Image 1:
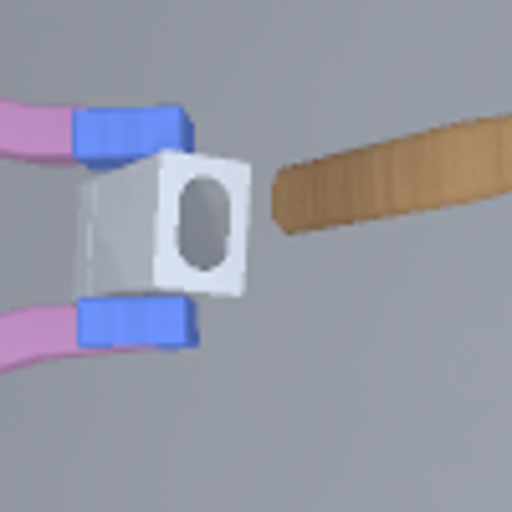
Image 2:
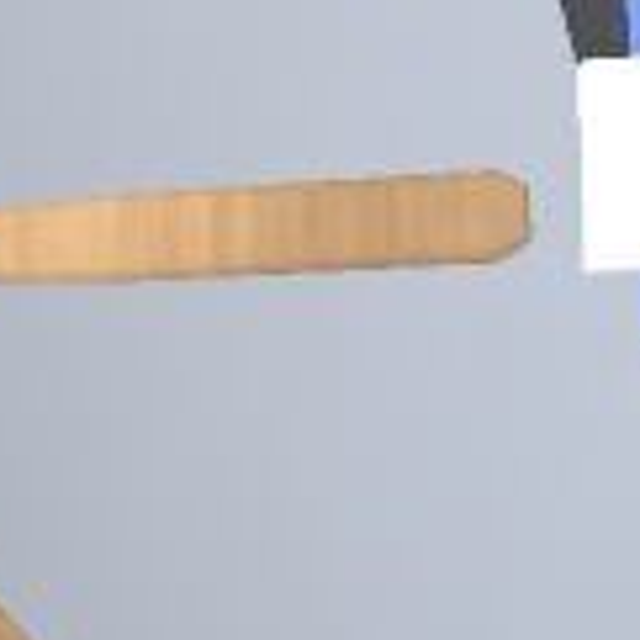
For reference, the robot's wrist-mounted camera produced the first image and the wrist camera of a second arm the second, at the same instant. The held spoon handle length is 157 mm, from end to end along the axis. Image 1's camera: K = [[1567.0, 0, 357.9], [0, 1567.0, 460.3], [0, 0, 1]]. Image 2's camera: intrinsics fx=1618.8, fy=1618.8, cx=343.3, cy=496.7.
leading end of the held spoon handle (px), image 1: [278, 203]
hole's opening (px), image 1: [204, 223]
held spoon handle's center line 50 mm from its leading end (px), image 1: [436, 169]
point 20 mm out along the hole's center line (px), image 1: [250, 211]
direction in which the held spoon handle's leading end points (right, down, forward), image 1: [-0.52, -0.04, 0.85]
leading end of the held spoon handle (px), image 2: [528, 214]
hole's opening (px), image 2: [583, 172]
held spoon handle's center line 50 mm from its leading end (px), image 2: [160, 236]
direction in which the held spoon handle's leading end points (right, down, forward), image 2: [0.97, -0.02, -0.23]
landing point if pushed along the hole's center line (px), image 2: [587, 211]
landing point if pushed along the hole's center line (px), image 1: [260, 207]

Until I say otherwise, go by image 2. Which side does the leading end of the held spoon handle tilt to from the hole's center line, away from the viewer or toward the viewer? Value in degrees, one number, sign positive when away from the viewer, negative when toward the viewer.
-3

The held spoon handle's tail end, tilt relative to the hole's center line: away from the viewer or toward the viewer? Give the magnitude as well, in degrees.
away, 3 deg

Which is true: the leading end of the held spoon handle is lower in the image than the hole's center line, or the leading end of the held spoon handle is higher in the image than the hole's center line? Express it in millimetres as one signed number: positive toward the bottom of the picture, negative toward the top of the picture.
4.7

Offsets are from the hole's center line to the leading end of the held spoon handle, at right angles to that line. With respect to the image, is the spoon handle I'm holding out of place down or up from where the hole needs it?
down

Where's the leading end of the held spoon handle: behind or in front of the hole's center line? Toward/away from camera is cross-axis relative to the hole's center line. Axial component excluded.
behind

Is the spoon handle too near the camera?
No
